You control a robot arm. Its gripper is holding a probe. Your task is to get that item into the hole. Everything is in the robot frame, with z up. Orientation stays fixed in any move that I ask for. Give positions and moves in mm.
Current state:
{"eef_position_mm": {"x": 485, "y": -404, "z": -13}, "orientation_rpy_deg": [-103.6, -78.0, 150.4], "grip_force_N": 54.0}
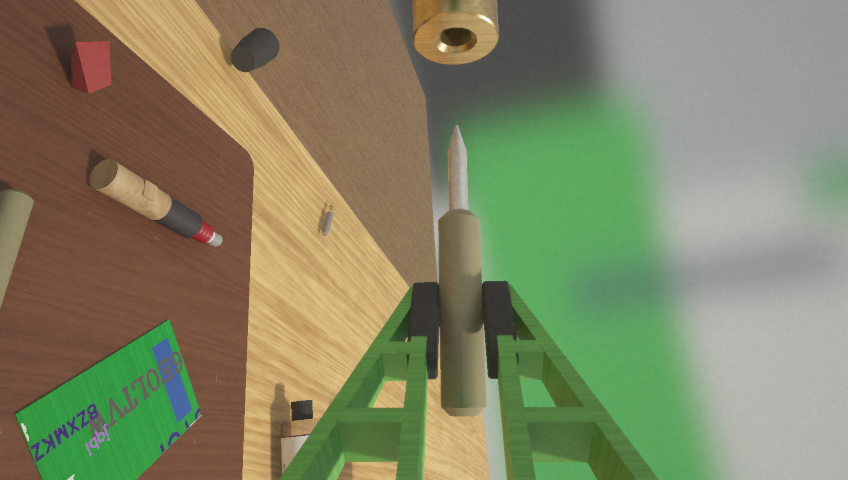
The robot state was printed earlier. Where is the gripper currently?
{"x": 485, "y": -404, "z": -13}
